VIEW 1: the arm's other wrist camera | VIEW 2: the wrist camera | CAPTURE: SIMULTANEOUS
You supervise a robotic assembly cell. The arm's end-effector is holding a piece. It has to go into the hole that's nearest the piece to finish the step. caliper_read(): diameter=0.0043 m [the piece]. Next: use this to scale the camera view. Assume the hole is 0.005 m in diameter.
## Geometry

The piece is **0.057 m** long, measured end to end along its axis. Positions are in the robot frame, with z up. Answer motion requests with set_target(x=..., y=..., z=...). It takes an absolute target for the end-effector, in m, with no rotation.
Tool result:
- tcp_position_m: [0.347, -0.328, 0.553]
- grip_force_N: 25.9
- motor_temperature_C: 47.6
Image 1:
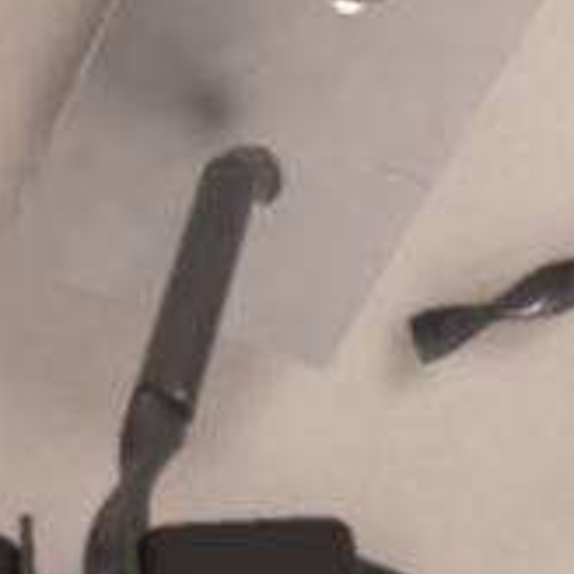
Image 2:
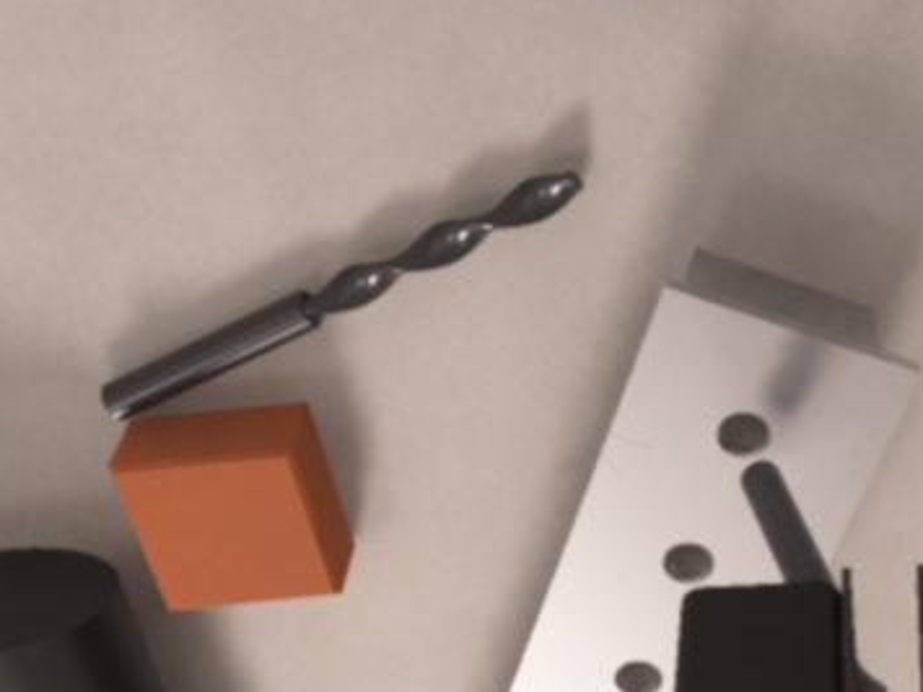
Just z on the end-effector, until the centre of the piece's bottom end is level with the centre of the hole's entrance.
set_target(x=0.347, y=-0.328, z=0.549)
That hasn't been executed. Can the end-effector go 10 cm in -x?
set_target(x=0.247, y=-0.328, z=0.553)
